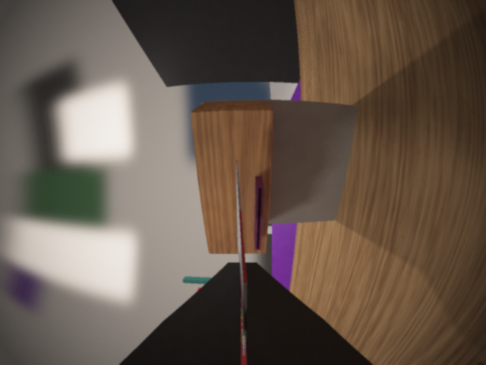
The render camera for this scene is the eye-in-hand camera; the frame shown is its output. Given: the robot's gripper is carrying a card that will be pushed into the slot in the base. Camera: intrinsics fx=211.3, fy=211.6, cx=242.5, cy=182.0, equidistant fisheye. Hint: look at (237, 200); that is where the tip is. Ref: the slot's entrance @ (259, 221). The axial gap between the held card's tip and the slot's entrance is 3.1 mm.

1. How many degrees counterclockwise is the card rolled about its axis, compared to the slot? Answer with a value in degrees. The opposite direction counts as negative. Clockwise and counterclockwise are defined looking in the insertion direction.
-0.8

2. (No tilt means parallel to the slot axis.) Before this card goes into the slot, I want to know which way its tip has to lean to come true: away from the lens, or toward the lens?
Toward the lens

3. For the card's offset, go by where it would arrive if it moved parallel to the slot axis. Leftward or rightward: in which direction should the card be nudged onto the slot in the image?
Rightward

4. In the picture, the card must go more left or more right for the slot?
More right

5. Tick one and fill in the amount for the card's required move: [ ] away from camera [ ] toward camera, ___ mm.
Away from camera, 21.3 mm

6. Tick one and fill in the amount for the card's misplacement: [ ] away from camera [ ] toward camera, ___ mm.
Toward camera, 21.3 mm

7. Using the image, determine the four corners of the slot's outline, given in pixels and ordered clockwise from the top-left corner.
(258, 188), (261, 188), (259, 248), (256, 248)

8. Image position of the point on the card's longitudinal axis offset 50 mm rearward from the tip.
(240, 256)

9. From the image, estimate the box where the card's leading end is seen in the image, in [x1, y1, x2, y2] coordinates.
[236, 161, 238, 231]

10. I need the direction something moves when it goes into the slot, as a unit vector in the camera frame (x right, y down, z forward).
[-0.01, -0.47, 0.88]

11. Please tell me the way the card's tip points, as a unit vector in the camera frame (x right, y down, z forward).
[-0.05, -0.43, 0.90]

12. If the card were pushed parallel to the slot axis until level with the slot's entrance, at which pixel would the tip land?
(237, 197)

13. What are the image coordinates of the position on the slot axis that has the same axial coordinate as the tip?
(259, 224)
